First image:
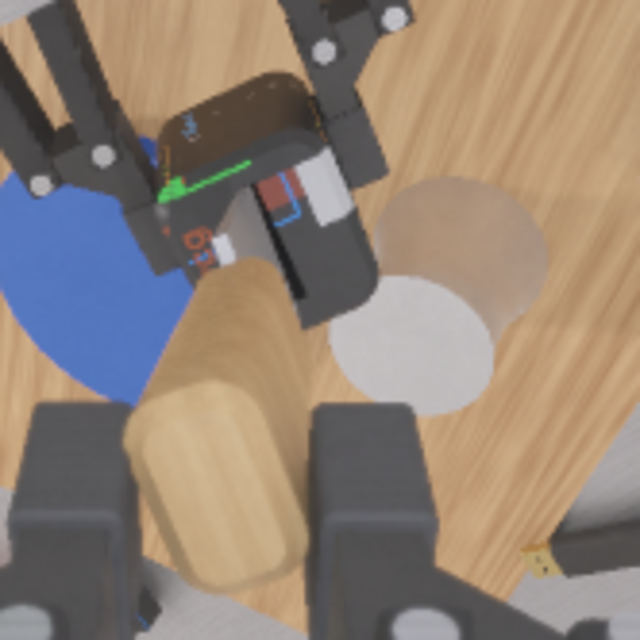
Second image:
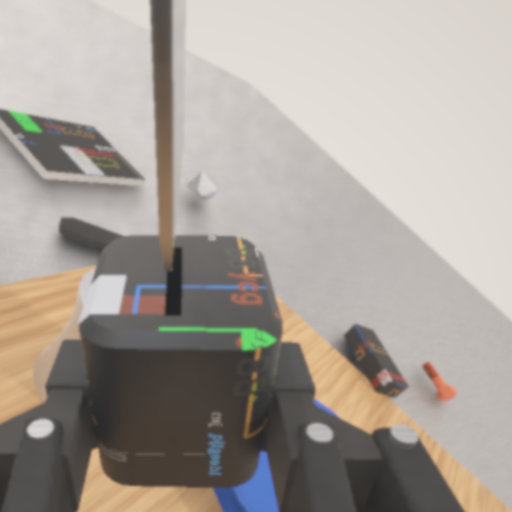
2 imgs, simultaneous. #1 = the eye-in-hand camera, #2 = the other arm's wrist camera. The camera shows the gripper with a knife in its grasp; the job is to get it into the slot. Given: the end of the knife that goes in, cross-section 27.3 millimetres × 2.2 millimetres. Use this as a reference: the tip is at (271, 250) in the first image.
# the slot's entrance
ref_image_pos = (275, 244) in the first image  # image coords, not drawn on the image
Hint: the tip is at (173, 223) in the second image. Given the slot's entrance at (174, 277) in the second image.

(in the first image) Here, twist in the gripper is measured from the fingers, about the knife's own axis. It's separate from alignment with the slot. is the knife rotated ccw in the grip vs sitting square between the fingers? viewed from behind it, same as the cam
yes
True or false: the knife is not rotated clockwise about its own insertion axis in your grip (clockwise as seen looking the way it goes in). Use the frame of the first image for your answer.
True
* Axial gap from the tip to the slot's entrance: 13.5 mm
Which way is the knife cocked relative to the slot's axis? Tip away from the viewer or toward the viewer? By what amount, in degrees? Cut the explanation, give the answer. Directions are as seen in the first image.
16 deg away
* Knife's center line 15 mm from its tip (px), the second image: (172, 141)
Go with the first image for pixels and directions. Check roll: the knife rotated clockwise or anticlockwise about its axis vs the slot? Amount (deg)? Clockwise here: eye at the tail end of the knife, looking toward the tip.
3 deg clockwise
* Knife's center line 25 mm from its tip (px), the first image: (266, 273)
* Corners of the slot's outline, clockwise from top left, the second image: (168, 246), (182, 246), (181, 315), (164, 315)
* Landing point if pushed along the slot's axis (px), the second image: (173, 290)
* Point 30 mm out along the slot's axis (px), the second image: (174, 112)
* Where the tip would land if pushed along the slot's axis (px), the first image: (266, 222)
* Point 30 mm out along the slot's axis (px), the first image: (288, 310)
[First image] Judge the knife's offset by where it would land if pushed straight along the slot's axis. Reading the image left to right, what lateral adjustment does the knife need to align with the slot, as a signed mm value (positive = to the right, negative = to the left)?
+1.0 mm
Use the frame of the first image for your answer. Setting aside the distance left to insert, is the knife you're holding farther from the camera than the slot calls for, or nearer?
Nearer
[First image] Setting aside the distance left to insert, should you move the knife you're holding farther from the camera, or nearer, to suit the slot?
Farther
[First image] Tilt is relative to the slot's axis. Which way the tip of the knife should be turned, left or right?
It should be turned to the left.
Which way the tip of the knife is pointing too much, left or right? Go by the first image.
It points too much to the right.
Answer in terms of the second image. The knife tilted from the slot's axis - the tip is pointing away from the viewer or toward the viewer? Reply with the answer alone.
Away
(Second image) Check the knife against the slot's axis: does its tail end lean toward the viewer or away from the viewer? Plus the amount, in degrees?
17 deg toward
